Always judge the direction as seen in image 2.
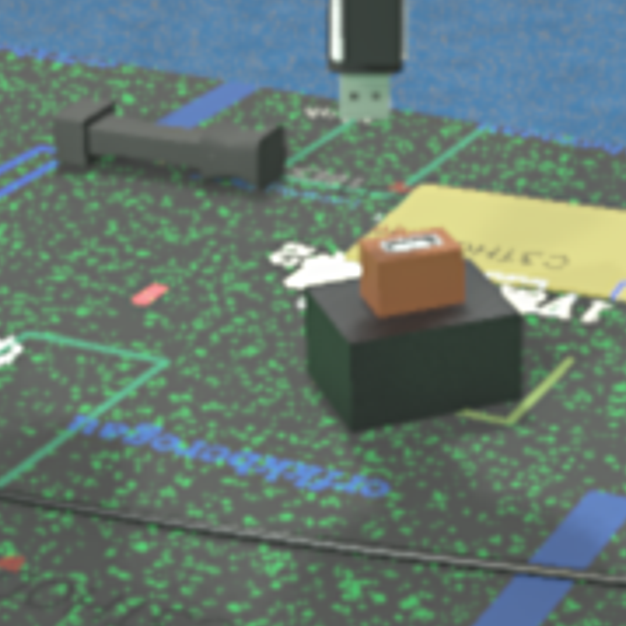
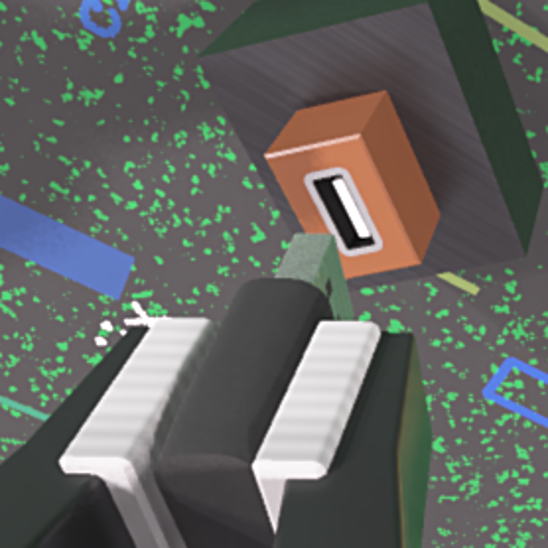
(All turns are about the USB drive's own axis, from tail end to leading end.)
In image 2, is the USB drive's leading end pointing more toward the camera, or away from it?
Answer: away
